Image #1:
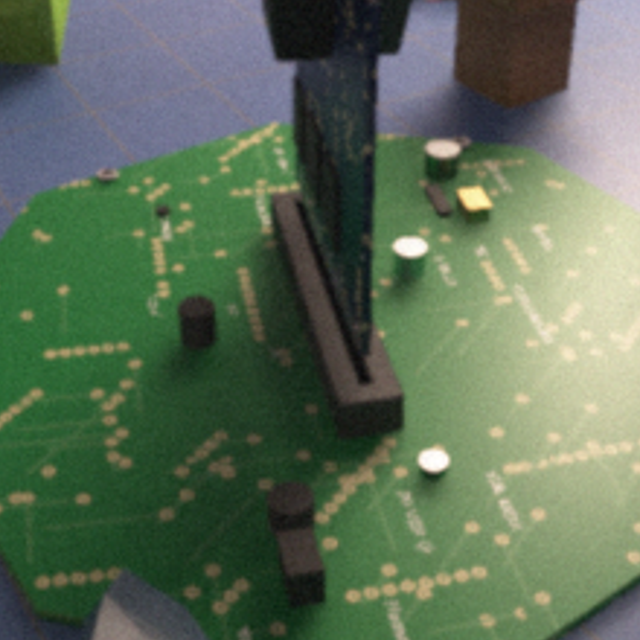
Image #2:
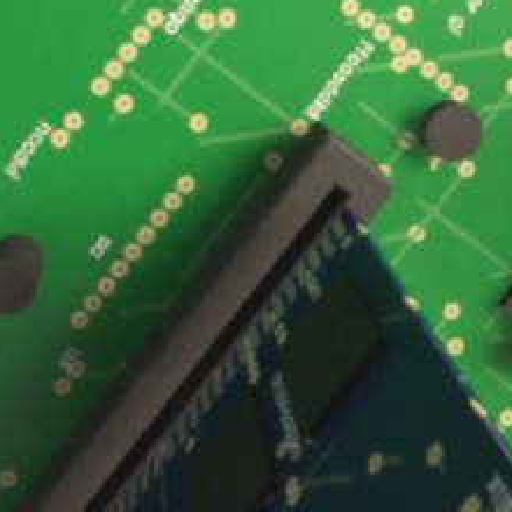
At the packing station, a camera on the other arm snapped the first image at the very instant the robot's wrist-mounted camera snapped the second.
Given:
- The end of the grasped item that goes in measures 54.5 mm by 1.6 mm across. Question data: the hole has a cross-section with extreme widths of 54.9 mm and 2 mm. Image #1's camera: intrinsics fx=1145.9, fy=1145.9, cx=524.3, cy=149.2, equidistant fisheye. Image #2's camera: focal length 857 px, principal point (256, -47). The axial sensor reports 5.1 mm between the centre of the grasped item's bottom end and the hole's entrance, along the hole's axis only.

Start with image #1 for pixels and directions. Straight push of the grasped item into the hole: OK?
Yes. It's lined up and straight, so push it straight in.
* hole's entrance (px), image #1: (328, 282)
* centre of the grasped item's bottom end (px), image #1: (328, 257)
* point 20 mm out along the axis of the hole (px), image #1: (328, 179)
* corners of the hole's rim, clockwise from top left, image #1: (294, 201), (304, 200), (371, 381), (358, 383)
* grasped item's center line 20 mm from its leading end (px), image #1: (328, 152)
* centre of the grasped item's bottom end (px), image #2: (191, 416)
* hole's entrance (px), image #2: (189, 387)
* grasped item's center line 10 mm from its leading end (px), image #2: (197, 482)
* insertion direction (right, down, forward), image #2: [-0.13, -0.08, 0.99]
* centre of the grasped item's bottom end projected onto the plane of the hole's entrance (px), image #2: (188, 388)
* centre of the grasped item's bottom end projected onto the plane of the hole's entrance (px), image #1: (328, 282)
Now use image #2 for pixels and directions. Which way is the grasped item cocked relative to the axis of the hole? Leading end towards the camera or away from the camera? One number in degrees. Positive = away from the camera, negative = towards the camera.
0
